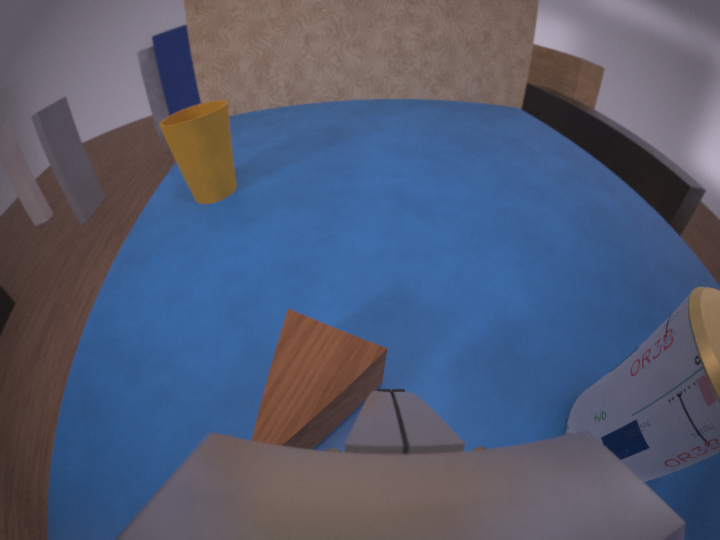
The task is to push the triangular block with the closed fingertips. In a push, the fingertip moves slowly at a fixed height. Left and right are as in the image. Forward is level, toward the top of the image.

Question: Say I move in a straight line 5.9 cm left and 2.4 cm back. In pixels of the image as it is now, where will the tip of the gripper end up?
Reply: (250, 449)

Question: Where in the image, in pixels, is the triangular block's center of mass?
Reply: (313, 390)

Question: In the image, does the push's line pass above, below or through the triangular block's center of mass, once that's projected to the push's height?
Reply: Below it

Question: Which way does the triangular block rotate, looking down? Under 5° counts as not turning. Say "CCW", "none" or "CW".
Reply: CW

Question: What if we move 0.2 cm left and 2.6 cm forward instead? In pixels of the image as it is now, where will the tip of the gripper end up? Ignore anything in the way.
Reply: (383, 351)

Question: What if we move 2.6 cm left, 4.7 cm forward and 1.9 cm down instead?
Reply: (337, 335)
